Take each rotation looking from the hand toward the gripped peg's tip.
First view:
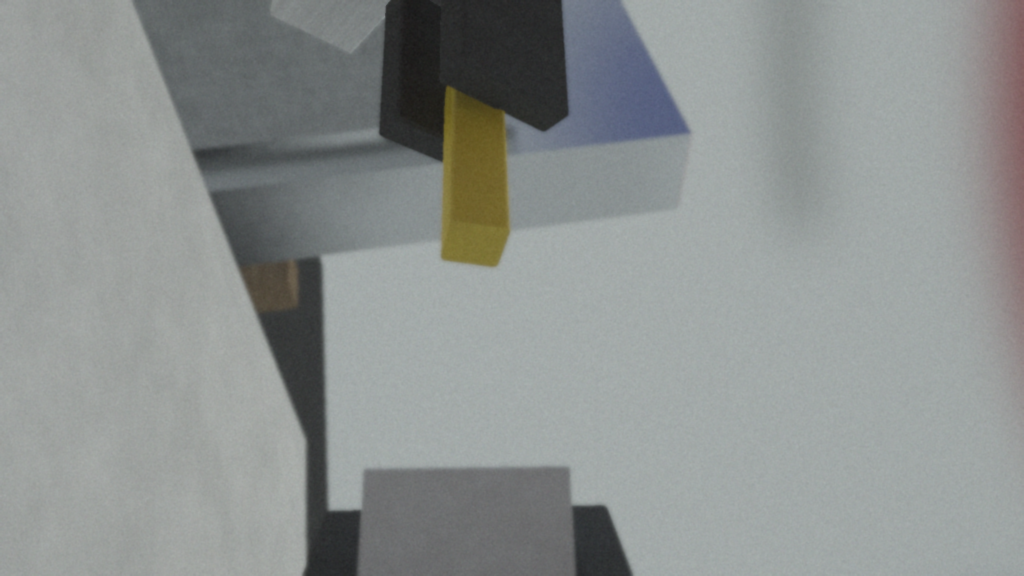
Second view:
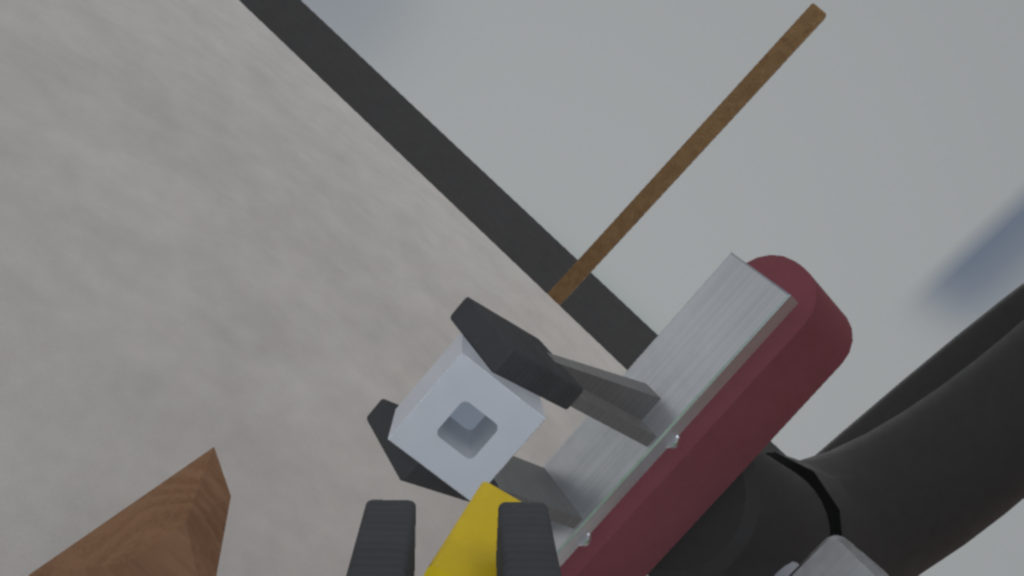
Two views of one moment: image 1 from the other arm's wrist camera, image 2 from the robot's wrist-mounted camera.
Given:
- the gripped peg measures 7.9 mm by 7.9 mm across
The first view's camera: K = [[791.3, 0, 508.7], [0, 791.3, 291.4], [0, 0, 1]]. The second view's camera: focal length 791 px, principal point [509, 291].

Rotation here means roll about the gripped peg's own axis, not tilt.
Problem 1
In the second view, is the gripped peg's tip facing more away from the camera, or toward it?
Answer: away
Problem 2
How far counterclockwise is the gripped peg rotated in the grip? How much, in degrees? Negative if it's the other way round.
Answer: -26.2
